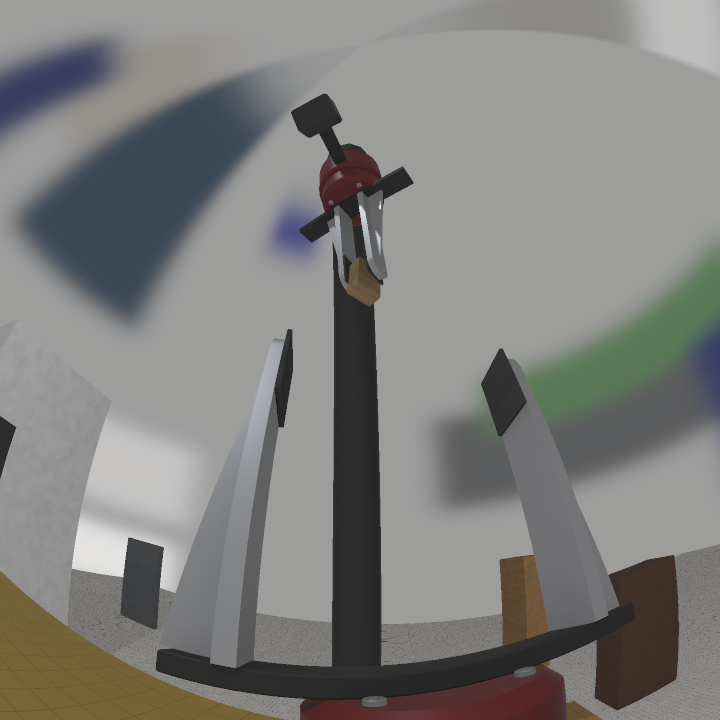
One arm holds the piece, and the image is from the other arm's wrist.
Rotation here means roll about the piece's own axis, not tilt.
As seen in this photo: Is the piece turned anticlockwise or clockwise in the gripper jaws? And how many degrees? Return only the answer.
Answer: 18.0° anticlockwise
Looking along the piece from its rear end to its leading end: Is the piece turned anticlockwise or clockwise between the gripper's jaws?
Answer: clockwise
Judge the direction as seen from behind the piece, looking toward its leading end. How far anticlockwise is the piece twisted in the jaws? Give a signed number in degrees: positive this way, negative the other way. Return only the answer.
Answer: -18.0
